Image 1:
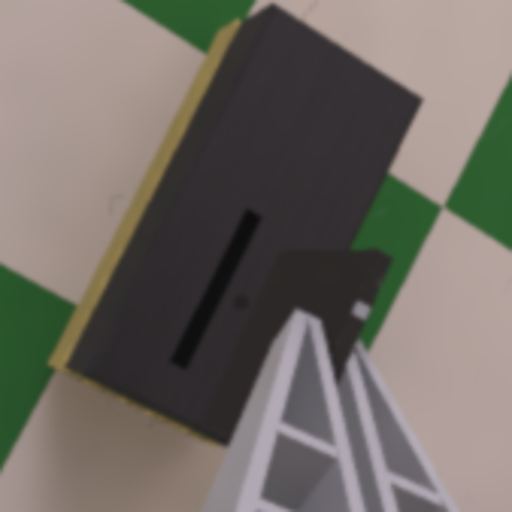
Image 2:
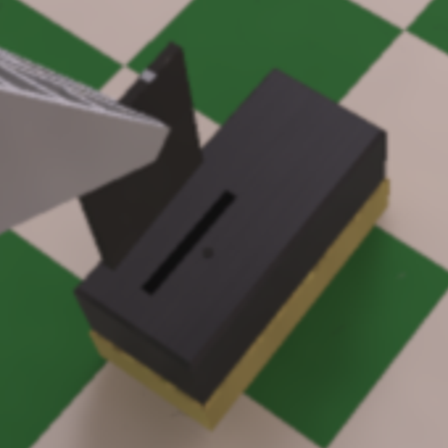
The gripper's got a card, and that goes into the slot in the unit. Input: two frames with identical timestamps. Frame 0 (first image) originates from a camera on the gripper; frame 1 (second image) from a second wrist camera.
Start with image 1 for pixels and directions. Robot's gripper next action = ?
Roll the card 2.5° clockwise, as seen from its tail end. Move the card 2 mm to the right and 6 mm toward the top of the picture. Then guide it straight in.
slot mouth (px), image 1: (216, 288)
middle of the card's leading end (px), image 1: (248, 339)
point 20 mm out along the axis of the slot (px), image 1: (256, 289)
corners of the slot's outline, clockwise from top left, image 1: (246, 207), (262, 217), (185, 370), (169, 362)
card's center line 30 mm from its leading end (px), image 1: (334, 354)
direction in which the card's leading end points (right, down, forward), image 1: [-0.39, -0.07, 0.92]
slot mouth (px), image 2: (189, 241)
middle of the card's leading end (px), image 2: (154, 212)
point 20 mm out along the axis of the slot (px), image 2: (173, 184)
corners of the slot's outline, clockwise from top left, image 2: (226, 189), (237, 196), (151, 296), (139, 288)
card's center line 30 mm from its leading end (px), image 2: (126, 110)
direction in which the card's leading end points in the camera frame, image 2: [-0.03, 0.48, 0.88]
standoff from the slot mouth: 21 mm
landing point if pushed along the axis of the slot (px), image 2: (174, 271)
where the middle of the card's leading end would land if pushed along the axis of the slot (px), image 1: (205, 333)
